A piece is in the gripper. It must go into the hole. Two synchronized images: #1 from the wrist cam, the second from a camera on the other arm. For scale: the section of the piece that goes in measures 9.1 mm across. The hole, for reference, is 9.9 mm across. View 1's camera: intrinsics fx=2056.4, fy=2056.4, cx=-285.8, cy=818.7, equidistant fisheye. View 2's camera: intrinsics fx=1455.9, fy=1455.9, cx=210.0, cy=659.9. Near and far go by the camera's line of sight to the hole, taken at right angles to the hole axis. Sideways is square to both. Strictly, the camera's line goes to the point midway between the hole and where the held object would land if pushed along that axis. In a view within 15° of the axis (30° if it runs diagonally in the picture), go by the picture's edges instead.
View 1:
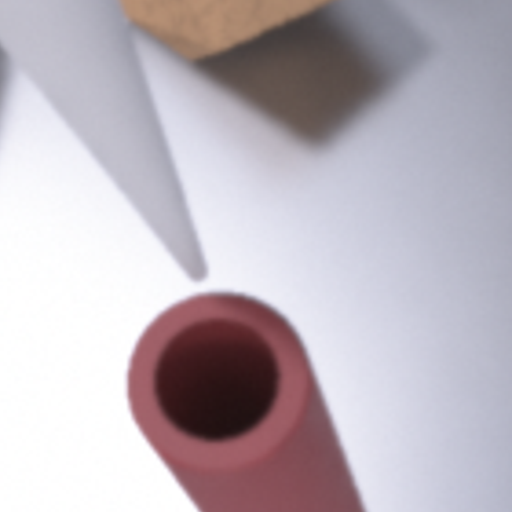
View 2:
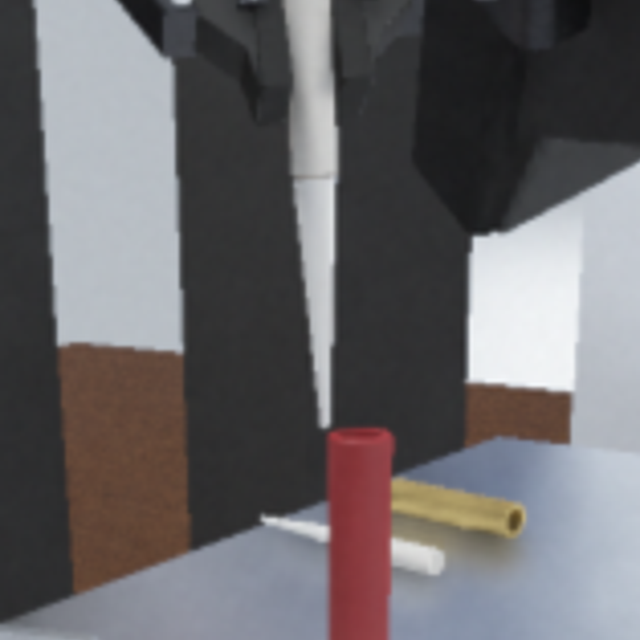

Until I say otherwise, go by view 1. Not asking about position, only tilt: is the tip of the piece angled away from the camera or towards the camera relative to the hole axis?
Towards
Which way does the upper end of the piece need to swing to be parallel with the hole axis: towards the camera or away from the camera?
Towards
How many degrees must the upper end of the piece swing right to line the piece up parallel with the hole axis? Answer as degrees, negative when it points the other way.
0
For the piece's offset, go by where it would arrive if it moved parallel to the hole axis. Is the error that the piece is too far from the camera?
Yes
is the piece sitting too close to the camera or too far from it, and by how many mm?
too far from the camera, 8.0 mm
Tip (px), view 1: (197, 272)
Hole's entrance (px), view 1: (216, 379)
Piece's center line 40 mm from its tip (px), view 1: (69, 35)
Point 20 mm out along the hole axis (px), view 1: (170, 296)
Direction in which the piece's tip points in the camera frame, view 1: [0.40, 0.11, 0.91]
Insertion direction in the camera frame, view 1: [0.38, 0.08, 0.92]
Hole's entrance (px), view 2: (360, 434)
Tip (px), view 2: (325, 427)
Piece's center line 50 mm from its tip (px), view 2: (315, 201)
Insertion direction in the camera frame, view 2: [0.03, 0.93, 0.35]
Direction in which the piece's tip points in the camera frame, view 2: [0.07, 0.93, 0.36]
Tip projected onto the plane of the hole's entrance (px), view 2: (325, 432)
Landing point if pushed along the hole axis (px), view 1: (200, 277)
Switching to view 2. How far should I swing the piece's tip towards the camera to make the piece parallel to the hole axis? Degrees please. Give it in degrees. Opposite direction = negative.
0
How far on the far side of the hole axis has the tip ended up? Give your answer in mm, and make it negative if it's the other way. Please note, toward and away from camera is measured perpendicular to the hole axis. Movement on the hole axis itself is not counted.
2.6
